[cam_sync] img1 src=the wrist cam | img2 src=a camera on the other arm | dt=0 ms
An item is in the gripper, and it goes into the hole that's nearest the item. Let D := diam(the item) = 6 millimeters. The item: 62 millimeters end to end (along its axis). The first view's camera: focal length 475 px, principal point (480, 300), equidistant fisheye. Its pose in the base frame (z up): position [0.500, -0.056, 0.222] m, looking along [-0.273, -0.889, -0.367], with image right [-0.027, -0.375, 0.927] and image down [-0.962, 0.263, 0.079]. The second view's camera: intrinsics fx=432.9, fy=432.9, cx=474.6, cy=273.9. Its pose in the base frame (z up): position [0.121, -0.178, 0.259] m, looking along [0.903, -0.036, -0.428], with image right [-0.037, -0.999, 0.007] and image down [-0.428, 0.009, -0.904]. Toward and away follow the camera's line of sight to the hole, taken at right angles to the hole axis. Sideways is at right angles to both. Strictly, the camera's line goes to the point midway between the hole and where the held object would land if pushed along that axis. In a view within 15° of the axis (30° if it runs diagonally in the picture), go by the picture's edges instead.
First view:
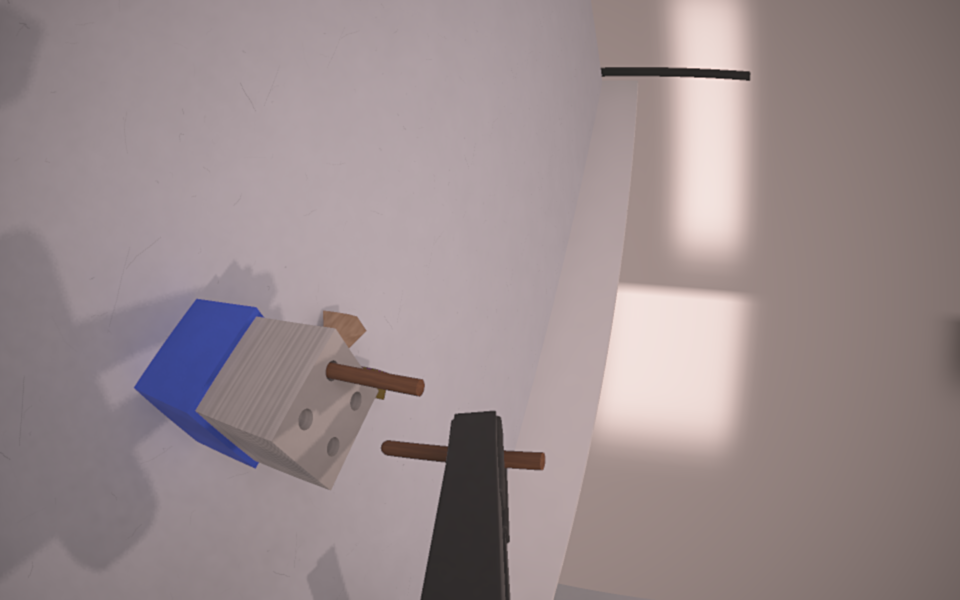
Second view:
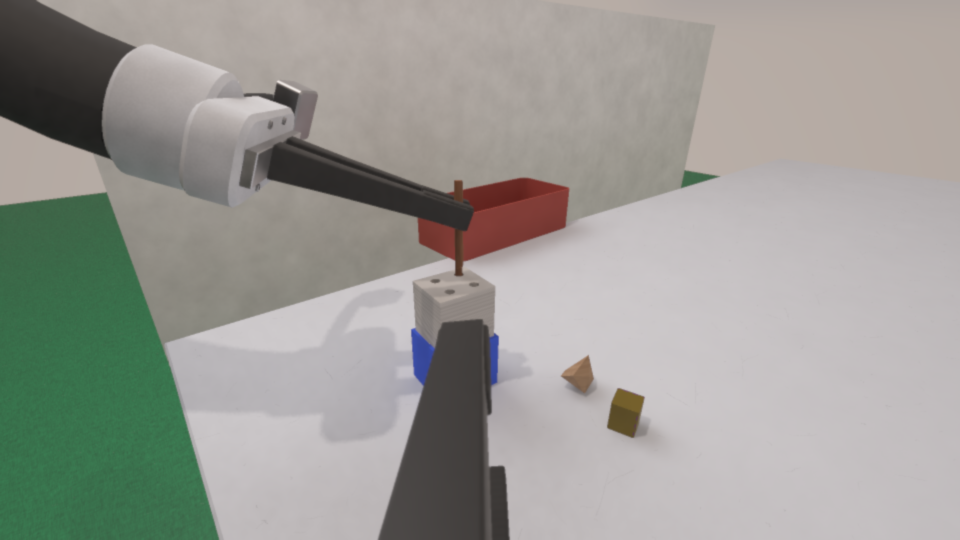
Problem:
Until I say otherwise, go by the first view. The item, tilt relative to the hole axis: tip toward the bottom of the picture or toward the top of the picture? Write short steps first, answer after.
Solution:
Tip at (382, 447)
50 mm back along its center line: (508, 459)
If it were straight, that would be at (510, 476)
The difference has a component of 16.3 px toward the top of the picture
At about 2.99 px/mm, that's 16.3 / 2.99 = 5.5 mm
Its rear end leans asin(5.5 / 50) = 6° that way, so its tip points toward the bottom of the picture
So: down
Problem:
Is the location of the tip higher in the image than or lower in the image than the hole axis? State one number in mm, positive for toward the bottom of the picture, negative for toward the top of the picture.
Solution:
-5.1
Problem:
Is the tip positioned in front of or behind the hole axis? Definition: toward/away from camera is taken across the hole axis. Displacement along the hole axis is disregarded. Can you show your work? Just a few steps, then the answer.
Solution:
The first view: tip at (382, 447), hole at (333, 446)
The second view: tip at (459, 268), hole at (449, 291)
Let g be the gap along the axis, d the offset away from the first view's camera, and s the offset downward in the first view
s ≈ -5.1 mm
In the first view it looks 17.6 mm out along the axis: 0.81 g + 0.59 d + 0.01 s = 17.6
In the second view it looks 16.4 mm out along the axis: 0.89 g - 0.3 d - 0.35 s = 16.4
Solving: g = 18.1 mm, d = 5.0 mm
So: behind
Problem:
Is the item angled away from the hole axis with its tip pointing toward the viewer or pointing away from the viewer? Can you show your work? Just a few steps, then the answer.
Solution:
If it were straight, the item would be seen about 60° from end-on
It's seen about 55° from end-on
Its rear end leans 60 - 55 = 5° toward the viewer, so its tip points away from the viewer
So: away
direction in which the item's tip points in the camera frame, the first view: [-0.91, 0.06, 0.40]
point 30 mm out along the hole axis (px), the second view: (449, 253)
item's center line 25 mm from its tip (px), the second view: (458, 234)
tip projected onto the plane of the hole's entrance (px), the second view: (459, 291)
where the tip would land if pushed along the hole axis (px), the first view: (343, 436)
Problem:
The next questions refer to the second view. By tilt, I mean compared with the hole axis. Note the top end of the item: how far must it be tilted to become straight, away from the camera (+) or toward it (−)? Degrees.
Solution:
-8°
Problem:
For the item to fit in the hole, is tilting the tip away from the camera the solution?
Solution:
Yes
